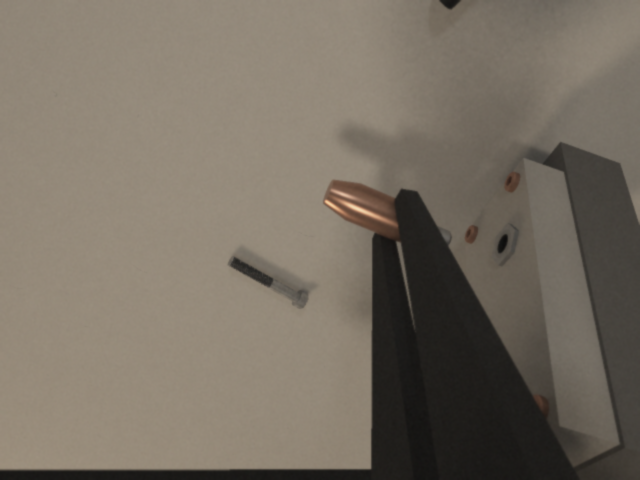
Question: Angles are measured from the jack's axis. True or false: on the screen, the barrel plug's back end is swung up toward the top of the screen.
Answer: True
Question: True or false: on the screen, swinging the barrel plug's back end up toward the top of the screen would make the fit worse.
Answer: True
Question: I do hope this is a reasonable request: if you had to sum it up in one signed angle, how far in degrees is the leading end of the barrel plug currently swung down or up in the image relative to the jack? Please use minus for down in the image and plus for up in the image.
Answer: -4°
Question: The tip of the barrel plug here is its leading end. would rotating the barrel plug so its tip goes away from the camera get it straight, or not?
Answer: no
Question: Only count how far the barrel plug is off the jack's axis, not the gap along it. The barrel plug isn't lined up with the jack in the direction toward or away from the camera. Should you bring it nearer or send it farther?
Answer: Farther
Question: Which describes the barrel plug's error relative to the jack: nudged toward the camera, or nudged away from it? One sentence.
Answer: It's nudged toward the camera.
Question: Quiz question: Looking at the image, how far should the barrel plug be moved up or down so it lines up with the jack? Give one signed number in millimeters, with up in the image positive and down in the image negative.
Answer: +4 mm
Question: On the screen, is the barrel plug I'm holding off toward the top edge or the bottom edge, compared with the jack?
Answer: bottom
